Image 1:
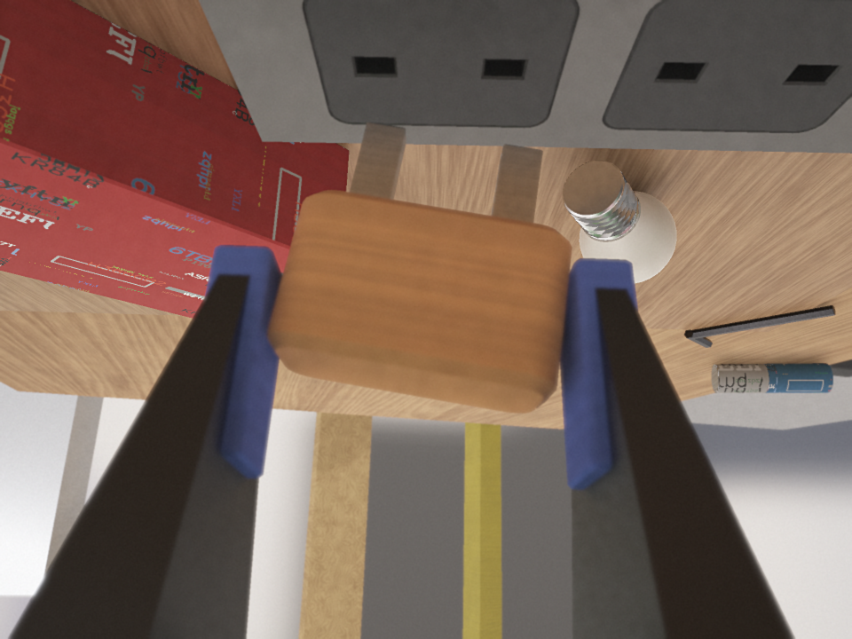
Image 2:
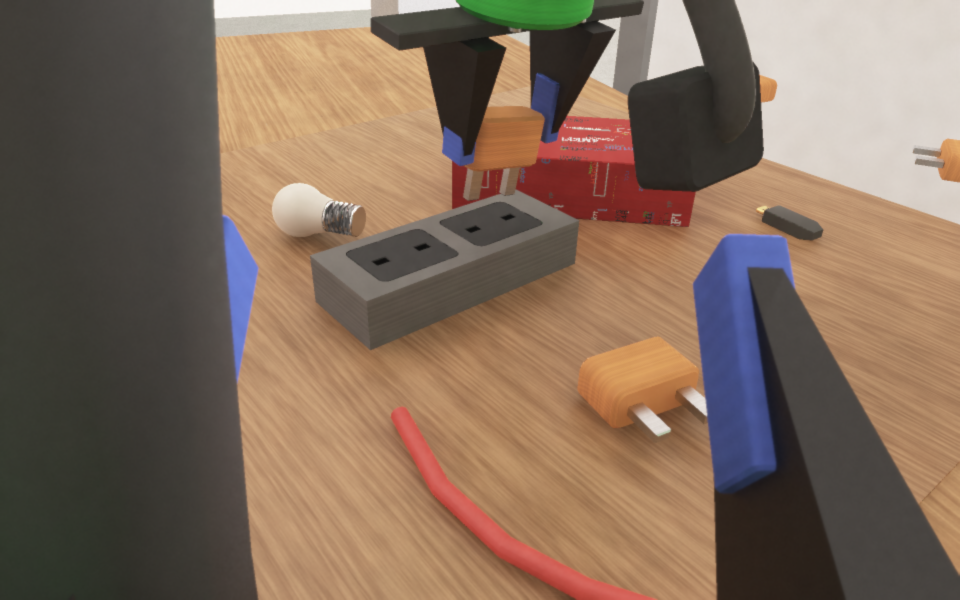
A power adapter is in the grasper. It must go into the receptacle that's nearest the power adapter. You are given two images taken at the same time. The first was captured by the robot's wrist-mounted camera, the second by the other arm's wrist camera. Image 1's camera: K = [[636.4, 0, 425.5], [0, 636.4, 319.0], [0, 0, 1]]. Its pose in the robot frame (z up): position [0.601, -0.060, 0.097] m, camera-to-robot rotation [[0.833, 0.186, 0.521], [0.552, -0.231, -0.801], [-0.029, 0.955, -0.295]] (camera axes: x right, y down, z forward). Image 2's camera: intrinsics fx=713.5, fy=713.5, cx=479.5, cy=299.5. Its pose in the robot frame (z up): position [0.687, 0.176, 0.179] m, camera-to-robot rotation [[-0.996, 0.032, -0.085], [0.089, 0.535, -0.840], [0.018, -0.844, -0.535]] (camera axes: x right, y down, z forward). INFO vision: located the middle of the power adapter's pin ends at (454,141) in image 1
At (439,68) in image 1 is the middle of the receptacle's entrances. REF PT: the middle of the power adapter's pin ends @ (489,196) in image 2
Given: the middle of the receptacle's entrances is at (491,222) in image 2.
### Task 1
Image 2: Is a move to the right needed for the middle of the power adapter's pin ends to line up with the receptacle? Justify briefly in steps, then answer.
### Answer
Leading end at (489,196), receptacle at (491,222)
Gap along the axis ≈ 14.9 mm
Pushed straight in, it lands at (488,224)
Its miss has a component of 2.7 px to the left
Scale that way ≈ 2.06 px/mm
Offset = 2.7 / 2.06 = 1.3 mm
=> Yes
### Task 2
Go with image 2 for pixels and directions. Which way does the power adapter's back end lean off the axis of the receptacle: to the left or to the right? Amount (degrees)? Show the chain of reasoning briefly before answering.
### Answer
Leading end at (489,196)
30 mm back along its center line: (500,134)
If it were straight, that would be at (490,135)
The difference has a component of 9.5 px to the right
At about 2.22 px/mm, that's 9.5 / 2.22 = 4.3 mm
Its back end leans asin(4.3 / 30) = 8° that way, so its leading end points to the left
=> Right, 8°
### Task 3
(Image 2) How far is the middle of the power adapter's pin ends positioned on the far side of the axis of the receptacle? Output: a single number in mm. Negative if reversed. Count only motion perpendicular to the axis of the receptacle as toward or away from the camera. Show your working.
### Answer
Image 2: leading end at (489,196), receptacle at (491,222)
Image 1: leading end at (454,141), receptacle at (439,68)
Let g be the gap along the axis, d the offset away from image 2's camera, and s the offset to the right in image 2
s ≈ -1.3 mm
In image 2 it looks 12.2 mm out along the axis: 0.9 g + 0.44 d = 12.2
In image 1 it looks 2.7 mm across the axis (right is positive): -0.64 d - 0.76 s = 2.7
Solving: g = 14.9 mm, d = -2.7 mm
=> -2.7
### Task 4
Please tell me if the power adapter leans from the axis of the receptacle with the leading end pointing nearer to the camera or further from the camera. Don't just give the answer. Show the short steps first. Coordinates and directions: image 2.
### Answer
Leading end at (489,196)
30 mm back along its center line: (500,134)
If it were straight, that would be at (490,135)
The difference has a component of 1.2 px further from the camera
At about 0.75 px/mm, that's 1.2 / 0.75 = 1.6 mm
Its back end leans asin(1.6 / 30) = 3° that way, so its leading end points nearer to the camera
=> Nearer
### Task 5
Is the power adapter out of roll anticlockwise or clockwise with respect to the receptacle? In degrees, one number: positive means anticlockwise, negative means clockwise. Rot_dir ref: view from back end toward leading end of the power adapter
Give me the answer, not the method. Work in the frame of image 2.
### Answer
-1
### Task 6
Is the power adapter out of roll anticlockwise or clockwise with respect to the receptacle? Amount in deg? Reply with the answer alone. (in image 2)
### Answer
Clockwise, 1°
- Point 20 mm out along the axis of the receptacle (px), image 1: (436,172)
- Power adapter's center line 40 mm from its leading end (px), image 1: (409,378)
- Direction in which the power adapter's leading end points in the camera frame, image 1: [0.17, -0.93, 0.34]
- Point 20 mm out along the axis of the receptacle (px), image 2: (492,184)
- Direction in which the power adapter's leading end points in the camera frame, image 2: [-0.16, 0.86, 0.48]
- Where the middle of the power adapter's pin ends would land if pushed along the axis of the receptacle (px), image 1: (455,64)
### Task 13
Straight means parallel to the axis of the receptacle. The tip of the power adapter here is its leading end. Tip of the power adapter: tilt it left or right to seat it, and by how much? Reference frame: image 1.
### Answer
Left by 8°
